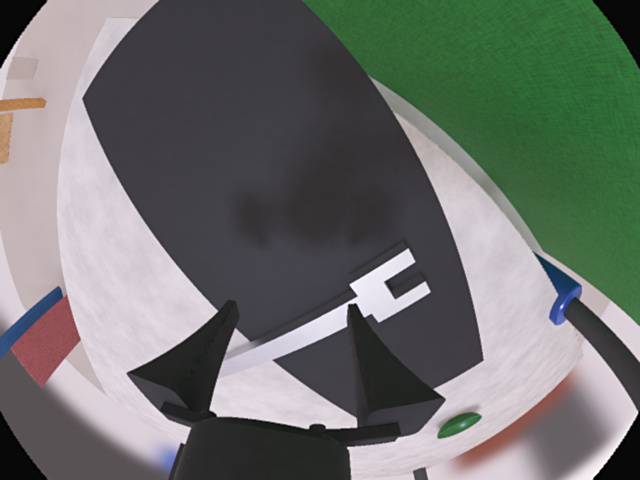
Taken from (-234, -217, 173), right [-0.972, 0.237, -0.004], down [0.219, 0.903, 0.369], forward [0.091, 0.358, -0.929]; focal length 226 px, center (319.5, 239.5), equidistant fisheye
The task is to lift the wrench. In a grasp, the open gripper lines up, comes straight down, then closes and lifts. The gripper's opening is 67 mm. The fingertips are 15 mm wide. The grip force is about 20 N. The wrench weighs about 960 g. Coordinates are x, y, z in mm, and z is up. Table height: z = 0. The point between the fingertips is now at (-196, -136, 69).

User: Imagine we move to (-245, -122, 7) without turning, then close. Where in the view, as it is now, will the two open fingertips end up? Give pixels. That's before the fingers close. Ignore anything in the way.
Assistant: (320, 266) and (397, 265)

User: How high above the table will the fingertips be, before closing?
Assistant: 7 mm

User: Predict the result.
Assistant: A finger hits the wrench on the way in.

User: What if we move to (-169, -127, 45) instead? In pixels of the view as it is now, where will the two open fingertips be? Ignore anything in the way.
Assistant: (221, 302) and (308, 306)

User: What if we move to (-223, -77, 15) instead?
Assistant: (308, 316) and (380, 314)

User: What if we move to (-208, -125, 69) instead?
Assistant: (261, 319) and (368, 320)

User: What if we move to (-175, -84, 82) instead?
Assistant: (238, 375) and (330, 381)

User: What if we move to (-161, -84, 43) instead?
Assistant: (237, 339) and (313, 344)

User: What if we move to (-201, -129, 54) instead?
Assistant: (254, 302) and (353, 303)

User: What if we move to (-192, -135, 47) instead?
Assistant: (243, 291) and (338, 293)
